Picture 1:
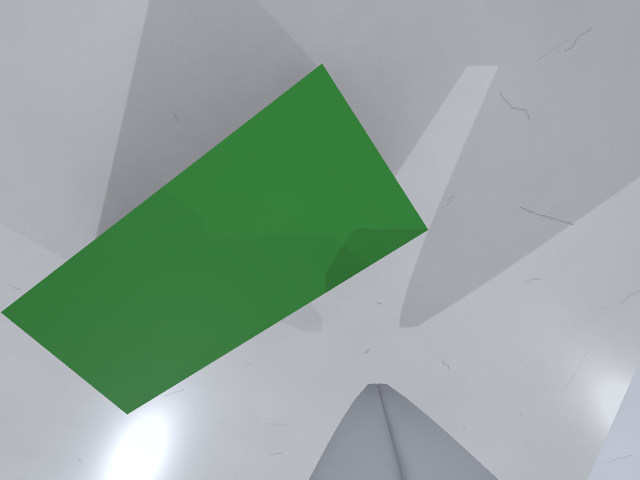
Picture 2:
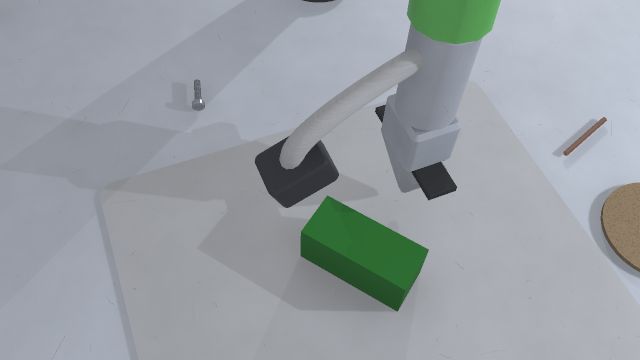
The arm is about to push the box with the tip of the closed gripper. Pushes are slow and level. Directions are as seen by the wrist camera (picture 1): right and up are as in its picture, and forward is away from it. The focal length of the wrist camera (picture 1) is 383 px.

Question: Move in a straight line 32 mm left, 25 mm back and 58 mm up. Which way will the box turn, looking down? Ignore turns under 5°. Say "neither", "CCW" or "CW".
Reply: CCW

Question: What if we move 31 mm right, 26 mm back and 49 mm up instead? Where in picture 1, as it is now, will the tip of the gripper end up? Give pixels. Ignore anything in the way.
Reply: [508, 240]
